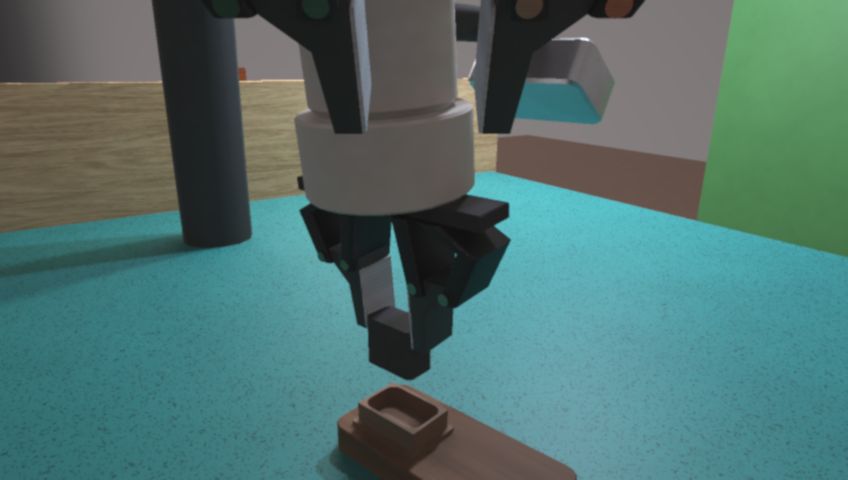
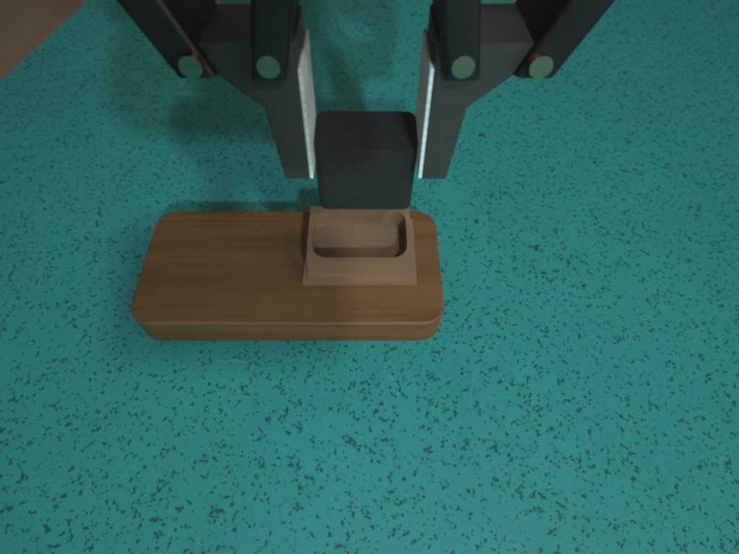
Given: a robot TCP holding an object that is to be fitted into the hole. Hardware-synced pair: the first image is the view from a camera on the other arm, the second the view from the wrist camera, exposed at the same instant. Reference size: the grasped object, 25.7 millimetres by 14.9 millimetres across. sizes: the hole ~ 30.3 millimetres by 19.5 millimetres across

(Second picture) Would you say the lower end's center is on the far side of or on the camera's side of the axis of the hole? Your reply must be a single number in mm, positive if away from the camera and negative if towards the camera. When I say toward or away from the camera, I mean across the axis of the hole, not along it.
0
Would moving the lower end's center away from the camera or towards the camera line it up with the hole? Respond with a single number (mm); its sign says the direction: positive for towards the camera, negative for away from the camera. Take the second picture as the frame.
0
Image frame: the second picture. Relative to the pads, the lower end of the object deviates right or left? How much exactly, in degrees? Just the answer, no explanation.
0°
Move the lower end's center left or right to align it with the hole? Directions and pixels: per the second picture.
left
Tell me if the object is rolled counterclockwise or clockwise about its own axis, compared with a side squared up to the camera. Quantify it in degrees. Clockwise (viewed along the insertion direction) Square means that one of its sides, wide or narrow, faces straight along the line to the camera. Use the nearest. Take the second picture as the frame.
0°
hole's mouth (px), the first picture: (402, 406)
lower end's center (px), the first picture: (399, 364)
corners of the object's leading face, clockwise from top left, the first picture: (366, 360), (390, 348), (433, 367), (409, 382)
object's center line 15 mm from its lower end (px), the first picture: (398, 333)
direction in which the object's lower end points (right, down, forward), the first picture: [0.00, 0.95, 0.31]
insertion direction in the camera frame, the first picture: [-0.01, 0.95, 0.31]
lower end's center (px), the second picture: (365, 189)
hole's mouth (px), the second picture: (359, 232)
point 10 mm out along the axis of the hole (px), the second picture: (359, 212)
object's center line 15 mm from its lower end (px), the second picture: (365, 150)
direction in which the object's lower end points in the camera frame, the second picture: [-0.01, 0.54, 0.84]
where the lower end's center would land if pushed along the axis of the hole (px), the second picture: (365, 232)
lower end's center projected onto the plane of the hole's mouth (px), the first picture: (399, 404)
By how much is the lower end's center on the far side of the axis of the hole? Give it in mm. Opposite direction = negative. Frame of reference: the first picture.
1
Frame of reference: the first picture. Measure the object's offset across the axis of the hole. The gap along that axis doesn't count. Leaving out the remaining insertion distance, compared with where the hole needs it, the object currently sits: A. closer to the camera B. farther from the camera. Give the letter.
B
